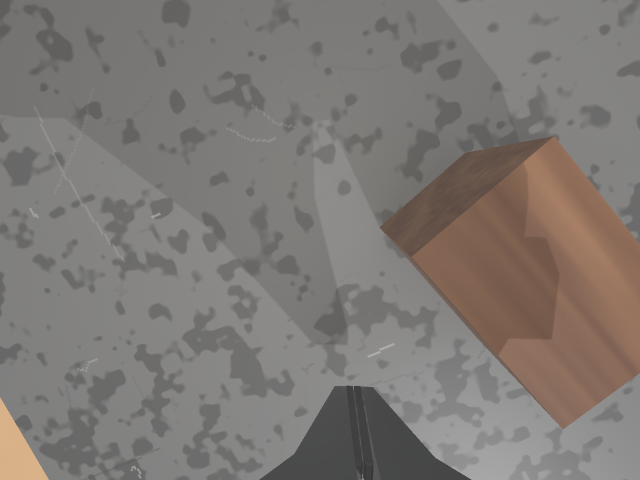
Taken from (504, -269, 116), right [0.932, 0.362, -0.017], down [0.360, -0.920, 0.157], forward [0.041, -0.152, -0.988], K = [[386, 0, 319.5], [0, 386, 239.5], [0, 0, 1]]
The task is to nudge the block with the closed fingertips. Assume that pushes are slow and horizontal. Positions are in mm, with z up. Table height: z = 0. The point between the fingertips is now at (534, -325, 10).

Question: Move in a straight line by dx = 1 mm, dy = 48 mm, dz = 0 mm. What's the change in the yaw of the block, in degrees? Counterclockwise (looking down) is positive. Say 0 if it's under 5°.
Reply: -28

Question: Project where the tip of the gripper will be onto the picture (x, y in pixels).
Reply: (421, 243)
